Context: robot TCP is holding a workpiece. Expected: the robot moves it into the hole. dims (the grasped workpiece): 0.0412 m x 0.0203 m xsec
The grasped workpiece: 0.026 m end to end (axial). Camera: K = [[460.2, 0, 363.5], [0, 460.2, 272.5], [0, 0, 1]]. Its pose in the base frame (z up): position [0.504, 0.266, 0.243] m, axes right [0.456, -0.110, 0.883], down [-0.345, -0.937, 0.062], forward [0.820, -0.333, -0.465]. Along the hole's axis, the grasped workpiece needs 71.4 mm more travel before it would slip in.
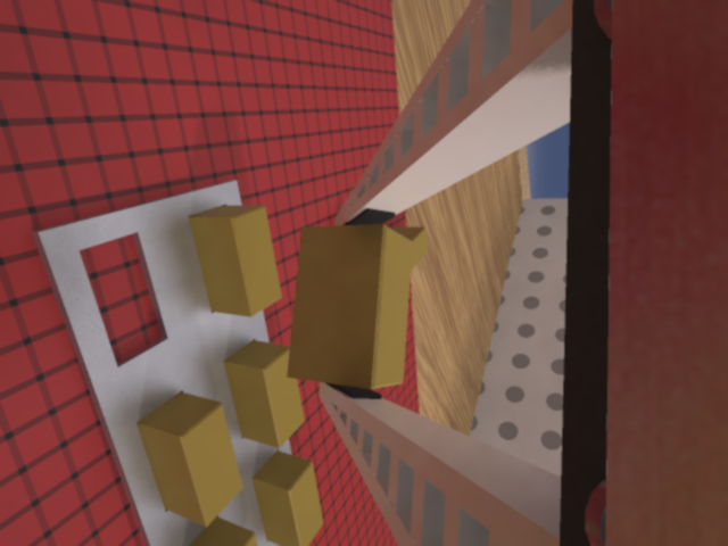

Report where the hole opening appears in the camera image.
(128, 298)
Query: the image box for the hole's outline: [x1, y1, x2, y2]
[79, 231, 168, 367]
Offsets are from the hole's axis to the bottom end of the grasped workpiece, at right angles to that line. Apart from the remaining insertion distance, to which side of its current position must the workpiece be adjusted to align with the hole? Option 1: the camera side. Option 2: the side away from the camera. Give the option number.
1
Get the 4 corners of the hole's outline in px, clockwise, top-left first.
(79, 250), (137, 231), (168, 338), (117, 367)
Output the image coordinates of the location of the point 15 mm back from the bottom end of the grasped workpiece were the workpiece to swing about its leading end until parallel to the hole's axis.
(357, 308)
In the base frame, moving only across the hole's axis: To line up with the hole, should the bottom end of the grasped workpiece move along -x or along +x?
-x
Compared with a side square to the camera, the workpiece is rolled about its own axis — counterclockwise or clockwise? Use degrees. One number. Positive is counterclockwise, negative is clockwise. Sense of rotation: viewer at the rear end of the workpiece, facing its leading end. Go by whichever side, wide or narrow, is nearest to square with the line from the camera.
-3
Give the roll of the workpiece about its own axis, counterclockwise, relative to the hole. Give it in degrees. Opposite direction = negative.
-29
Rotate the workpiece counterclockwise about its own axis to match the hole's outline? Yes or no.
yes
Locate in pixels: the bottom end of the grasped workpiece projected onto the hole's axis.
(294, 321)
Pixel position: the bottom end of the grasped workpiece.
(312, 303)
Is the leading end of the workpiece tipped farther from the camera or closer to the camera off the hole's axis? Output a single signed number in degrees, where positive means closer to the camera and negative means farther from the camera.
1
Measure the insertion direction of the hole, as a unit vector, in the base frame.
[0.00, 0.00, -1.00]
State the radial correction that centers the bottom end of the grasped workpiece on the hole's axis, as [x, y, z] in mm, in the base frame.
[-9.7, -1.2, 0.0]
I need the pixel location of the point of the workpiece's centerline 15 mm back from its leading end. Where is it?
(358, 306)
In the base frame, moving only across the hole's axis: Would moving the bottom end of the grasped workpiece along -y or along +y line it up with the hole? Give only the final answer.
-y
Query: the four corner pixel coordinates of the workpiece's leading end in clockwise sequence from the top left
(301, 230), (334, 243), (323, 371), (287, 374)
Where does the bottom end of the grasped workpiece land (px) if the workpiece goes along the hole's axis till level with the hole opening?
(150, 285)
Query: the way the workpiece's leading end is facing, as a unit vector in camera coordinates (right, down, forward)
[-0.89, -0.01, 0.45]
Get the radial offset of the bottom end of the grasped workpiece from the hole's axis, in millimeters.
9.8
